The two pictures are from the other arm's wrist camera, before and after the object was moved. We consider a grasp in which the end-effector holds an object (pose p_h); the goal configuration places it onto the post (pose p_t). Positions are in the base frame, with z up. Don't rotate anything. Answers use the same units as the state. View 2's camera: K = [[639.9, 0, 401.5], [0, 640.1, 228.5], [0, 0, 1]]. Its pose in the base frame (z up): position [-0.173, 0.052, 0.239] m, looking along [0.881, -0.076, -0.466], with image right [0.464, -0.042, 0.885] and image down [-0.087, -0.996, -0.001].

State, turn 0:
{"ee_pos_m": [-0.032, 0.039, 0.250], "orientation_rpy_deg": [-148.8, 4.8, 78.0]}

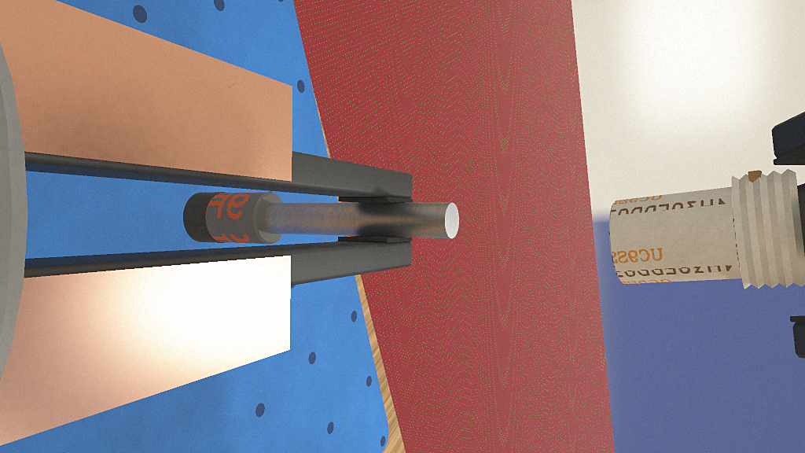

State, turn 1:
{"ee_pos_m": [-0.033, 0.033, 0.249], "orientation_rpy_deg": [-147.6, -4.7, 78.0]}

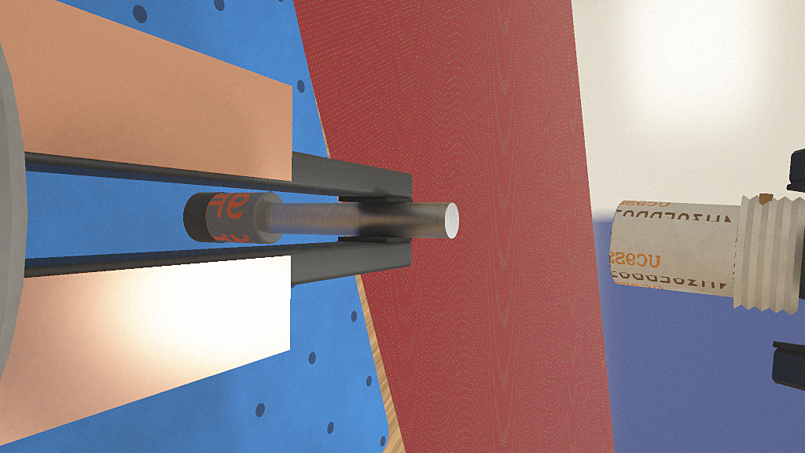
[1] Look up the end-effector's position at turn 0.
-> [-0.032, 0.039, 0.250]

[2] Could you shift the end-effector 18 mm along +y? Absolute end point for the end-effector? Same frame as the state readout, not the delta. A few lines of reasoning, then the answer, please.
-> Now at [-0.033, 0.033, 0.249]
Move by [0.000, 0.018, 0.000]
x: -0.033 + 0.000 = -0.033
y: 0.033 + 0.018 = 0.051
z: 0.249 + 0.000 = 0.249
Answer: [-0.033, 0.051, 0.249]

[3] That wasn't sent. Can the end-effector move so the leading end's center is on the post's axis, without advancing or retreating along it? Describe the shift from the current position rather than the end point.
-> [0.001, 0.004, 0.000]
